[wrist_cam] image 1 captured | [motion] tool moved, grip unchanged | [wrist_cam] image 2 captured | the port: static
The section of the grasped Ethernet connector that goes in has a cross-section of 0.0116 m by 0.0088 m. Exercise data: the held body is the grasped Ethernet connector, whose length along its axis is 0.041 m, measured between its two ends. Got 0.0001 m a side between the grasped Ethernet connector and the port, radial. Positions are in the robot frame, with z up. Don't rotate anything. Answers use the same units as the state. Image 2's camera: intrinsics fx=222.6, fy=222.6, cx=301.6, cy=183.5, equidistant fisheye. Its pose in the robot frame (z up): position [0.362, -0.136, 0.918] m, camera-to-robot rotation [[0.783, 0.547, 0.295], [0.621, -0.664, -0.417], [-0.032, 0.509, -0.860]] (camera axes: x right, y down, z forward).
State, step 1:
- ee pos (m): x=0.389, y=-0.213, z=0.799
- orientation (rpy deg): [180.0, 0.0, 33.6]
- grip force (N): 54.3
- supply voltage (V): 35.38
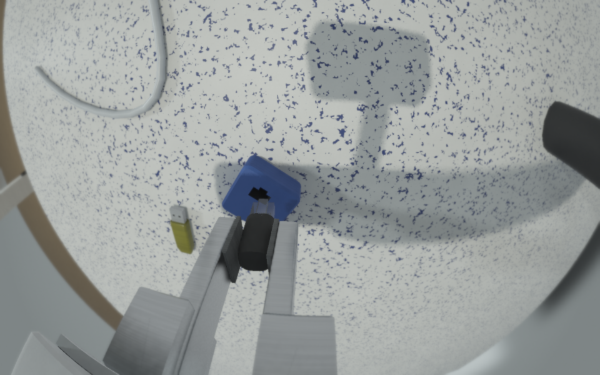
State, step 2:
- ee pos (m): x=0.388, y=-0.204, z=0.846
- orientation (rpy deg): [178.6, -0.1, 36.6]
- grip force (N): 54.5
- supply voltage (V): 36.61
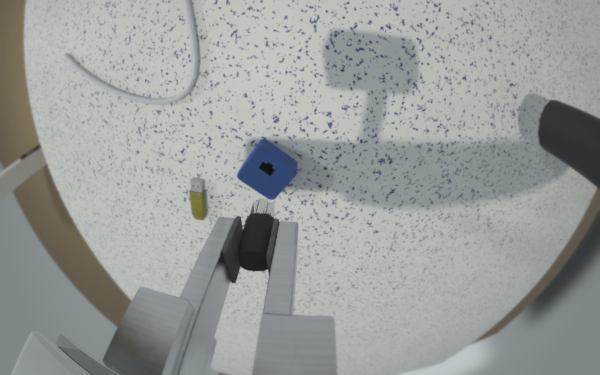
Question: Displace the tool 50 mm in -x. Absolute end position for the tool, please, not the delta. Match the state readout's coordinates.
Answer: x=0.338, y=-0.204, z=0.846
